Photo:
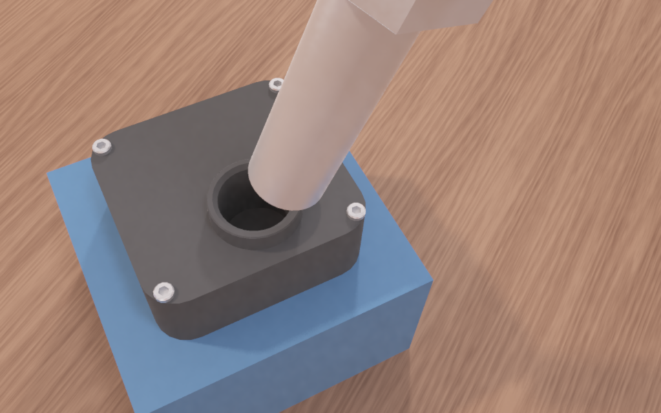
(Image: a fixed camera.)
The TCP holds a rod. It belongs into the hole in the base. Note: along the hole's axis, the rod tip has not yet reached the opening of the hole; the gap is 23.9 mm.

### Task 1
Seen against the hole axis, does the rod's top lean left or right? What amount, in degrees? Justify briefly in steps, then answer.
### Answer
Tip at (287, 176)
50 mm back along its center line: (349, 53)
If it were straight, that would be at (284, 46)
The difference has a component of 65.3 px right
At about 4.48 px/mm, that's 65.3 / 4.48 = 14.6 mm
Its top leans asin(14.6 / 50) = 17° that way, so its tip points left
Final answer: Right, 17°
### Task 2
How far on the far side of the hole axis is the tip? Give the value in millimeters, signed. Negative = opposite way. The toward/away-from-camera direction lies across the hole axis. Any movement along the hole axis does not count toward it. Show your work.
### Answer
Tip at (287, 176), hole at (254, 196)
Gap along the axis ≈ 23.9 mm
Pushed straight in, it lands at (288, 220)
Its miss has a component of 26.4 px toward the camera
Scale that way ≈ 2.71 px/mm
Offset = 26.4 / 2.71 = 9.7 mm
Final answer: -9.7
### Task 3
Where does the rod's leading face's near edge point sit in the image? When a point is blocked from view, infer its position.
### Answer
(289, 210)
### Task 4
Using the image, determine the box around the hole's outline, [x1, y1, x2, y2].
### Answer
[216, 166, 292, 228]
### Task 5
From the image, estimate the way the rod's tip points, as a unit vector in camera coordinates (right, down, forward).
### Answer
[-0.33, 0.52, 0.79]
